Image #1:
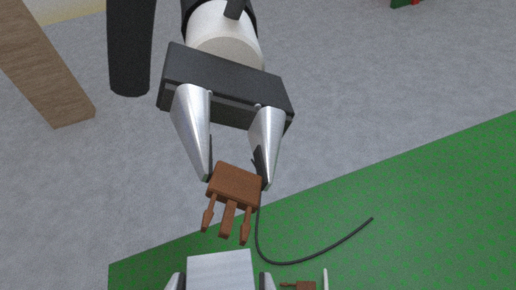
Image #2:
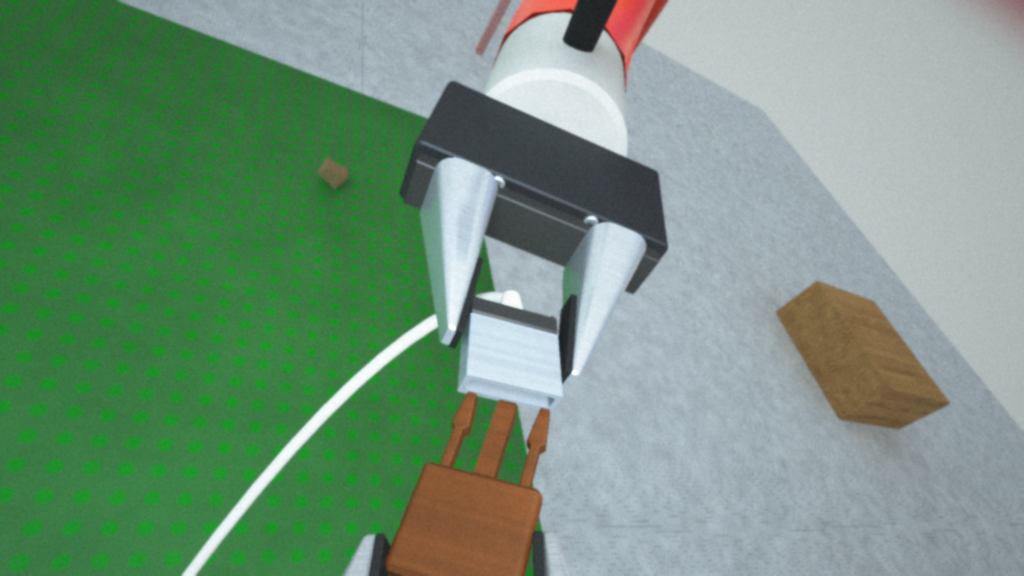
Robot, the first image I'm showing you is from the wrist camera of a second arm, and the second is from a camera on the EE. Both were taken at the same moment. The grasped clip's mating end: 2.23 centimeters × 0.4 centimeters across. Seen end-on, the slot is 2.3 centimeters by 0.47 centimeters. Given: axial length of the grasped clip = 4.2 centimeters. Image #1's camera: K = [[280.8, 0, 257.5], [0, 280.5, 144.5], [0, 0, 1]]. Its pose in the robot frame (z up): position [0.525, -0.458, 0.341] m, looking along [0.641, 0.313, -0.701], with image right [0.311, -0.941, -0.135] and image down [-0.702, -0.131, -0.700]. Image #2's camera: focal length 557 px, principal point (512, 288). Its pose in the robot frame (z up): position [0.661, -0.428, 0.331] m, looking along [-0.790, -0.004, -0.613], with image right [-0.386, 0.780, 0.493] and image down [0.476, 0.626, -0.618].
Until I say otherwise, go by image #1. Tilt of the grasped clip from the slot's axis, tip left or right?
Left
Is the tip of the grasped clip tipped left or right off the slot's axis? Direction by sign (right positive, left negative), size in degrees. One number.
-14
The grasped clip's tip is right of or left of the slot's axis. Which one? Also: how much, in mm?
2 mm right
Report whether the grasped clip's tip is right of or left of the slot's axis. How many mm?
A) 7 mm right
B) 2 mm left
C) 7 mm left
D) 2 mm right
D
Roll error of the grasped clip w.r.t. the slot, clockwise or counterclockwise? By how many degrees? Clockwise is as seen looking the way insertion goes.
24° counterclockwise
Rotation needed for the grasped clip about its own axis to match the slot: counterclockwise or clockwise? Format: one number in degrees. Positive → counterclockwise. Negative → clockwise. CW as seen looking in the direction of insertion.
-24
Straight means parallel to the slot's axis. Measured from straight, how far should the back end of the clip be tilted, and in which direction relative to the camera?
7°, toward the camera
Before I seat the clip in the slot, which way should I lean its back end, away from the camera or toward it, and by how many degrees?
Toward the camera, by 7 degrees.
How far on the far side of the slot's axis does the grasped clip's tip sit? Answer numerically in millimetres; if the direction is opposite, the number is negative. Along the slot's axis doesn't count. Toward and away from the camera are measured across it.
-5
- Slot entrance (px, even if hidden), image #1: (219, 256)
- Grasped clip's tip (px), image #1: (223, 236)
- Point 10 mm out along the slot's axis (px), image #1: (218, 234)
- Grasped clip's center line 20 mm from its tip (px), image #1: (231, 201)
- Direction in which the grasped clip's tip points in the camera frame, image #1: [-0.10, 0.59, -0.80]
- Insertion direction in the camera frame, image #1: [0.14, 0.69, -0.71]
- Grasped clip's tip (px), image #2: (508, 404)
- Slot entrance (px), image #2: (510, 394)
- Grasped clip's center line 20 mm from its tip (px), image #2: (482, 483)
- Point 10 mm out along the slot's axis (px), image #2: (510, 429)
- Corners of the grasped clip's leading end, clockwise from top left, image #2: (467, 391), (549, 409), (549, 418), (469, 400)
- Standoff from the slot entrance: 6 mm
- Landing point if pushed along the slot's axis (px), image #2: (508, 382)
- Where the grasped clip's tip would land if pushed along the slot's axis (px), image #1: (224, 251)
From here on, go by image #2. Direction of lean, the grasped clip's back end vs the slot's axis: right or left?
Left
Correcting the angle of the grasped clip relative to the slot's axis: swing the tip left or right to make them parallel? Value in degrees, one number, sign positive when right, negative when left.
-16
